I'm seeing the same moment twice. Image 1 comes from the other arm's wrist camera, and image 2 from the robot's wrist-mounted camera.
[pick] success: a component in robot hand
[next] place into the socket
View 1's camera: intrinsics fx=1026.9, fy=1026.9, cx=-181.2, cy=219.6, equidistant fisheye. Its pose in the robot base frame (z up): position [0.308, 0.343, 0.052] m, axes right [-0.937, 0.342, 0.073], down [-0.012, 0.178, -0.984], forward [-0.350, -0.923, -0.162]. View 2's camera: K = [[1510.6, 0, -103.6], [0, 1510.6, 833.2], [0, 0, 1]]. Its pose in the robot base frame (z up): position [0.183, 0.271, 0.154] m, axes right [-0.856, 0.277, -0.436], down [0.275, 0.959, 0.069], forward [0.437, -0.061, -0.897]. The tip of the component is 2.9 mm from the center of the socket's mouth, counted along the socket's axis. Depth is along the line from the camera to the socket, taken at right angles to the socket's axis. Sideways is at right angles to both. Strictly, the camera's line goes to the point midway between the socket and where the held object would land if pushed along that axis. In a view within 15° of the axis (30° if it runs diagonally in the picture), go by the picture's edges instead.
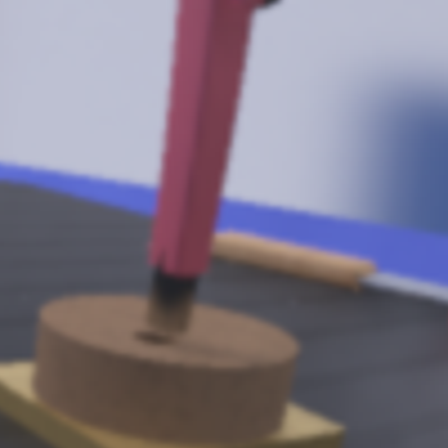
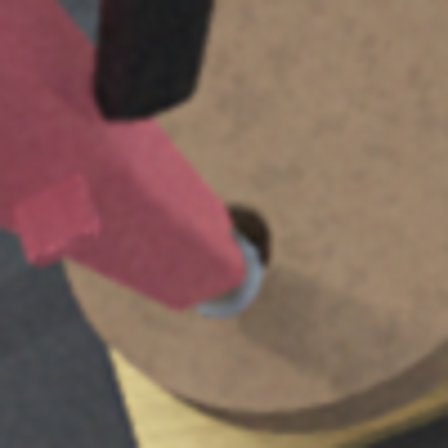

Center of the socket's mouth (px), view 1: (156,338)
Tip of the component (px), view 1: (166,326)
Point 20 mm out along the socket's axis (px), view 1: (173,214)
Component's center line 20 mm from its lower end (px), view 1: (188,201)
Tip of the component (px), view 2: (222,277)
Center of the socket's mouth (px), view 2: (230,249)
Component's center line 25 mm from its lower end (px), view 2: (145,215)
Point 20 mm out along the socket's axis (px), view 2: (170,179)
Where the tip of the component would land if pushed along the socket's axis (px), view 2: (230,285)
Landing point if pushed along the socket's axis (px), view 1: (164,343)

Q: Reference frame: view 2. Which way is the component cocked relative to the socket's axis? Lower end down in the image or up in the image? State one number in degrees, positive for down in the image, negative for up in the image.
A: -4.2

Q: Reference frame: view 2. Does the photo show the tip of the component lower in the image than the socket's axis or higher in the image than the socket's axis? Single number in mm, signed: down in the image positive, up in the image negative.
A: 3.3

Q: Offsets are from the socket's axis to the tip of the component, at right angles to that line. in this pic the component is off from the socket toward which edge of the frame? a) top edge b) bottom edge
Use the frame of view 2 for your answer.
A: b

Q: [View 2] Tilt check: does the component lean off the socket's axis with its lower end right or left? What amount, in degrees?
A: 0.6° left

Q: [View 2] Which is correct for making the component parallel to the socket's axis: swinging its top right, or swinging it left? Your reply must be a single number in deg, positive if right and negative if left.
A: -0.6

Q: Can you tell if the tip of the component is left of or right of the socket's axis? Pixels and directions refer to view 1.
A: Right

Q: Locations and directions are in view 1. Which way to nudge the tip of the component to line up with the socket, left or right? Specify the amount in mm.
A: 1.3 mm left
